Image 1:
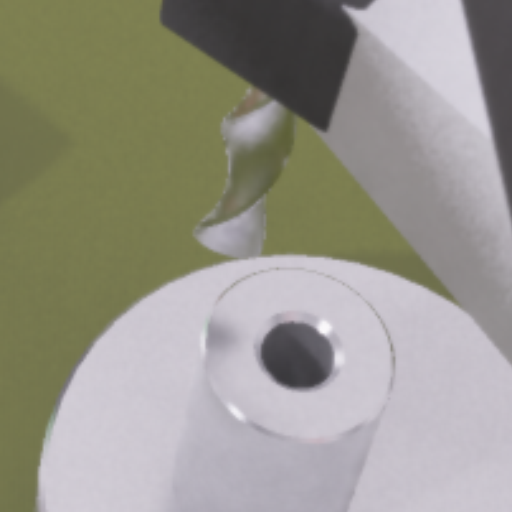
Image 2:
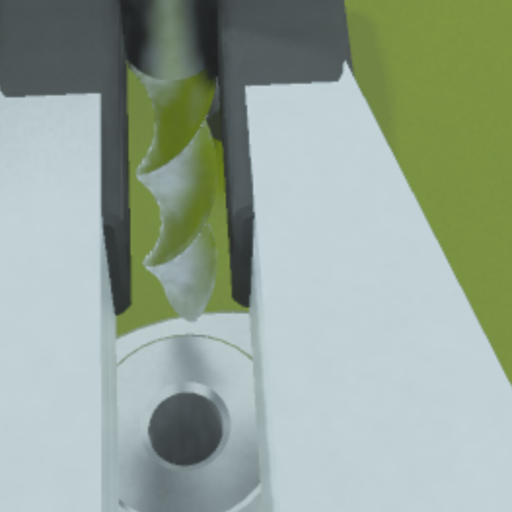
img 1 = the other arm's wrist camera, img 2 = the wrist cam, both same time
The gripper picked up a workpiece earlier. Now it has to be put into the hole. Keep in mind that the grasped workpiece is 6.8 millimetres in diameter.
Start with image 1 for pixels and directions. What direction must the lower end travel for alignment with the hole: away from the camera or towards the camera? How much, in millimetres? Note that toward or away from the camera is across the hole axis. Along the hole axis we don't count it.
towards, 4 mm
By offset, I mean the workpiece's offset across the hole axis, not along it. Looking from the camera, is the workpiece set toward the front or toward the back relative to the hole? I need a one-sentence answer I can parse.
It is set toward the back.
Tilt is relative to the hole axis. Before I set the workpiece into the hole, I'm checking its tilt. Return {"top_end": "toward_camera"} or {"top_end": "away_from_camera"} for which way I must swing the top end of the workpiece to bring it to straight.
{"top_end": "toward_camera"}
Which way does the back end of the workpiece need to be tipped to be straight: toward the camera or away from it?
The back end needs to be tipped toward the camera.
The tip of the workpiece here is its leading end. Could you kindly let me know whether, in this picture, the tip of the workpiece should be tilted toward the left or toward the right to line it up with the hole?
The tip should be tilted toward the right.
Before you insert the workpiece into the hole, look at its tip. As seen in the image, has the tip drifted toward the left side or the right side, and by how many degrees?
The left side, 2 degrees
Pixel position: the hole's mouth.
[298, 350]
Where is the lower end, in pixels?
[227, 241]
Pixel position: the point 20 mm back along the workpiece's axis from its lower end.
[261, 116]
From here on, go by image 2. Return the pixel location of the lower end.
[181, 290]
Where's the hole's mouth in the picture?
[185, 425]
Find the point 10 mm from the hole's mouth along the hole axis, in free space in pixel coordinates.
[179, 386]
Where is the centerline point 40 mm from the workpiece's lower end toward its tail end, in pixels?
[172, 64]
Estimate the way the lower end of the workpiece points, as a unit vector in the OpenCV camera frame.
[-0.04, 0.58, 0.81]
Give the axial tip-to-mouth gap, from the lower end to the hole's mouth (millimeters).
8 mm
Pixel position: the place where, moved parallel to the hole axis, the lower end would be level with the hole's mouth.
[186, 326]
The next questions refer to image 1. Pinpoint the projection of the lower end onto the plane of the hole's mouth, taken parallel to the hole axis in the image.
[216, 287]
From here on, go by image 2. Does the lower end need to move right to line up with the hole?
no
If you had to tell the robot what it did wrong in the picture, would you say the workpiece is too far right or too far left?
I'd say it's too far right.
